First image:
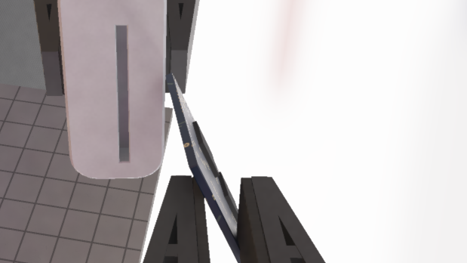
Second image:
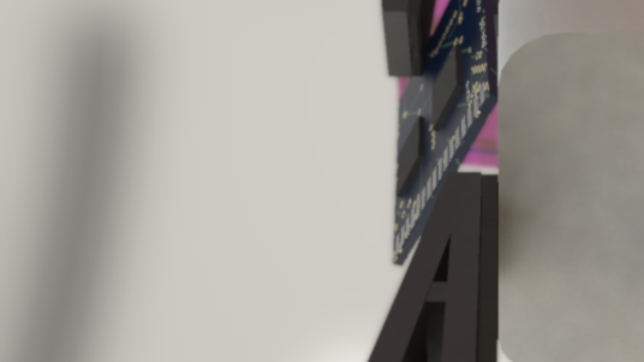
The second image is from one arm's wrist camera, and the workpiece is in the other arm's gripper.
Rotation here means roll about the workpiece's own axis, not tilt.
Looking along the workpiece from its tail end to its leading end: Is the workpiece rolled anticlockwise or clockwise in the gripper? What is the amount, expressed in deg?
anticlockwise, 24°
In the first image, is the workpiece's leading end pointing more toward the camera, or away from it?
away
